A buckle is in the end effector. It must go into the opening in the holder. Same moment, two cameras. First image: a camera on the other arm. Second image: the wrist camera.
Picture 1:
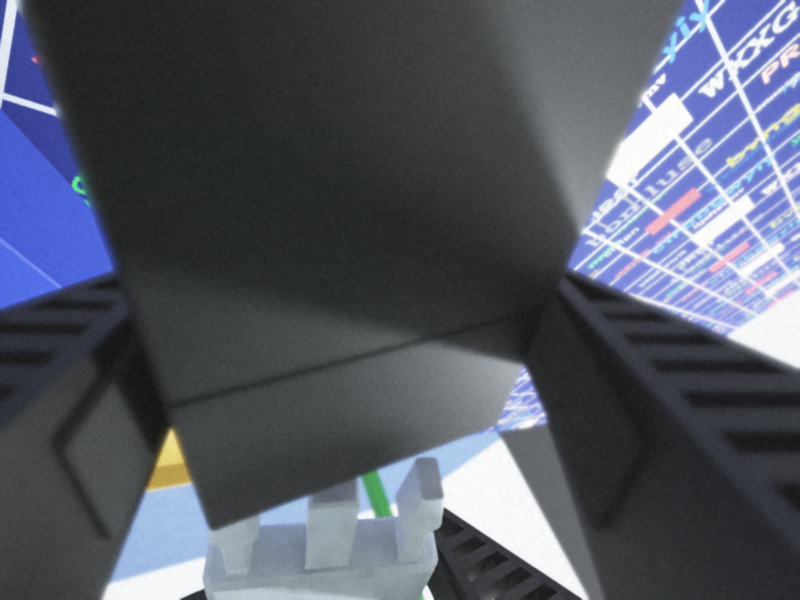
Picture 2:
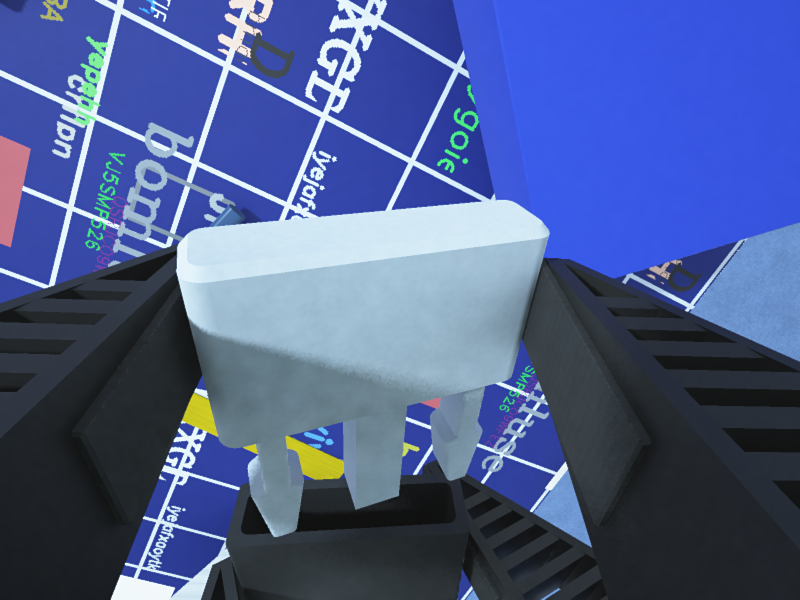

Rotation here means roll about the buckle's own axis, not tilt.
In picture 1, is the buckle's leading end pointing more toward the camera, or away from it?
toward
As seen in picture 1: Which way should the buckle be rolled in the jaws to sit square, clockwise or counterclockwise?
counterclockwise
